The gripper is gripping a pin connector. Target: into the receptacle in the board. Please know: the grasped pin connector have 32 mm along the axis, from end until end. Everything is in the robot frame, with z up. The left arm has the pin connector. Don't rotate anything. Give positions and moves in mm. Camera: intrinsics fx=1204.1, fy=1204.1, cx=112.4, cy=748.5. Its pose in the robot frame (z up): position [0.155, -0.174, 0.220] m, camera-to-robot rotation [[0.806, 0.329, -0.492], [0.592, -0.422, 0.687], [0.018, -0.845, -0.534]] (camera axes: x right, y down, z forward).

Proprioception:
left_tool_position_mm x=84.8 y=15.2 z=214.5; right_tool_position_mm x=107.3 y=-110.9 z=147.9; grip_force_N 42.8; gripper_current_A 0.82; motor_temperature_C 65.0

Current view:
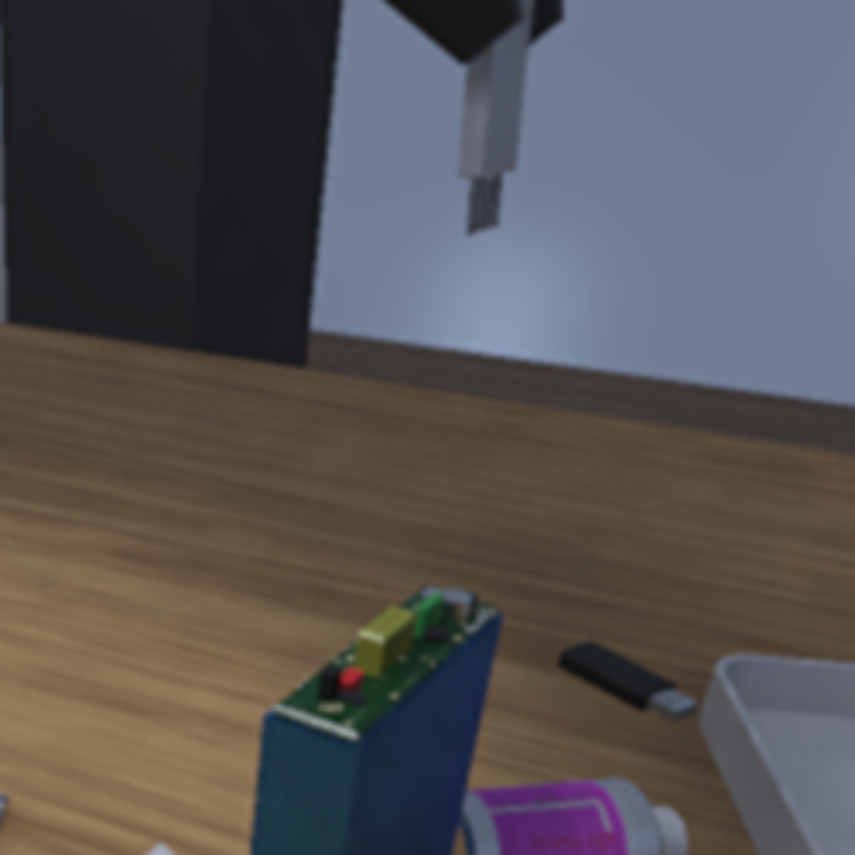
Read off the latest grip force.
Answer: 42.8 N

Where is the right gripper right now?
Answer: x=107.3 y=-110.9 z=147.9
